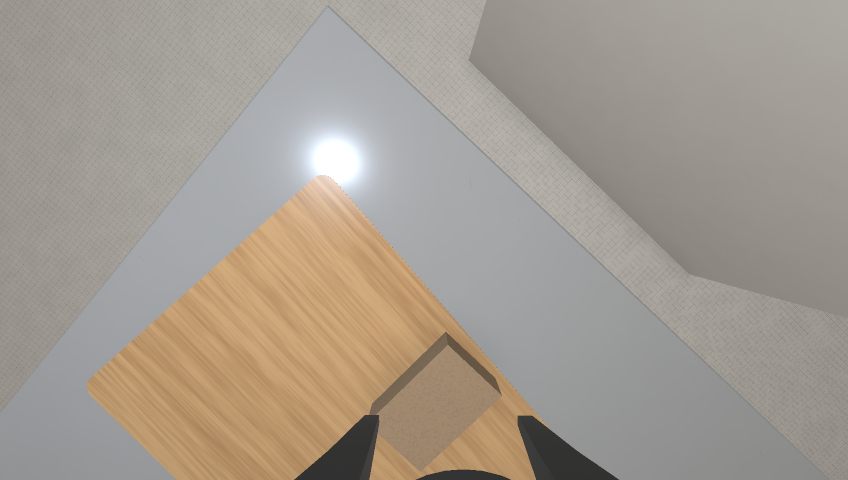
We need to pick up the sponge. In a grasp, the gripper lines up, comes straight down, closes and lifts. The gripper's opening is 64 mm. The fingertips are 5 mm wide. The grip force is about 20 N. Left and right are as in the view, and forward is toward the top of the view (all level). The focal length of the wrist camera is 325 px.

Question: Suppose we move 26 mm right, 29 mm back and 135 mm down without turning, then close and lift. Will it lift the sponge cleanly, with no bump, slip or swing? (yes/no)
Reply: no
